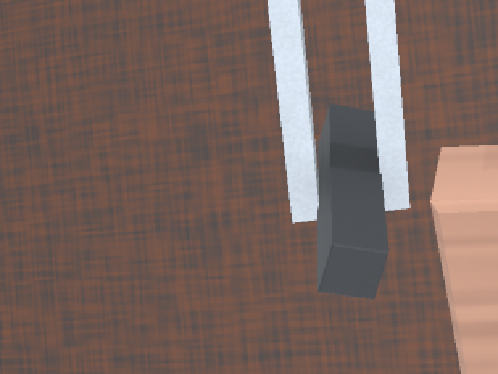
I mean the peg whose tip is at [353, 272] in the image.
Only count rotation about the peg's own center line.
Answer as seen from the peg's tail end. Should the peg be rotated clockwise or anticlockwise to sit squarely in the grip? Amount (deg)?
19 degrees clockwise
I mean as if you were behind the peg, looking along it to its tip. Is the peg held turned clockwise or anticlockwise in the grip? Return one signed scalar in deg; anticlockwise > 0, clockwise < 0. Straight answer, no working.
19
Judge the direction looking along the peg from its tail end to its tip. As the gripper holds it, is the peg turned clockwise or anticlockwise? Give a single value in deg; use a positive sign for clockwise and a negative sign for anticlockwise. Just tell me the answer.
-19
